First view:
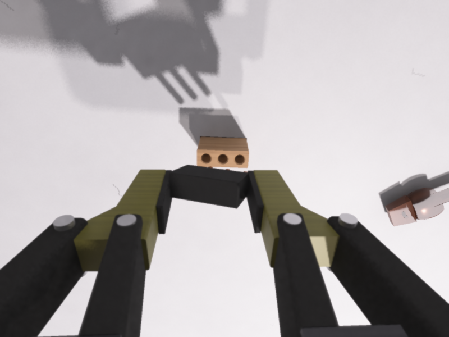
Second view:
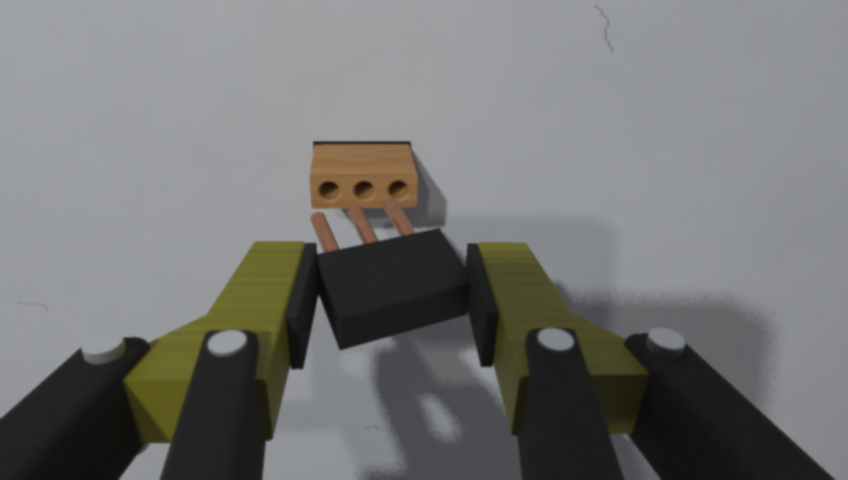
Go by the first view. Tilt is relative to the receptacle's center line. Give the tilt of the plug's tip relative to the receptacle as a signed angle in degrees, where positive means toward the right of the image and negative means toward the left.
+17°
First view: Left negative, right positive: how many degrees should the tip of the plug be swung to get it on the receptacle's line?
-17°
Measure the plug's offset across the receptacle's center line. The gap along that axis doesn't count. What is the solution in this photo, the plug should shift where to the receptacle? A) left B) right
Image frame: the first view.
A
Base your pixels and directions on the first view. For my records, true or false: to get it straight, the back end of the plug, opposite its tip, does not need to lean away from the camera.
False
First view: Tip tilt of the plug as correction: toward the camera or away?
As correction, the tip should be tilted 13° toward the camera.
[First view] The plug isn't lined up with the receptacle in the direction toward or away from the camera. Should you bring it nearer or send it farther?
Nearer
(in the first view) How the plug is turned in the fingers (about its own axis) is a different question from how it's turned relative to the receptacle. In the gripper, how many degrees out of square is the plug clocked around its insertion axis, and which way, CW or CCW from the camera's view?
3° CW
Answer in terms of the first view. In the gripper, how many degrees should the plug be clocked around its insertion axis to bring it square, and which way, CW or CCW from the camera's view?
3° CCW
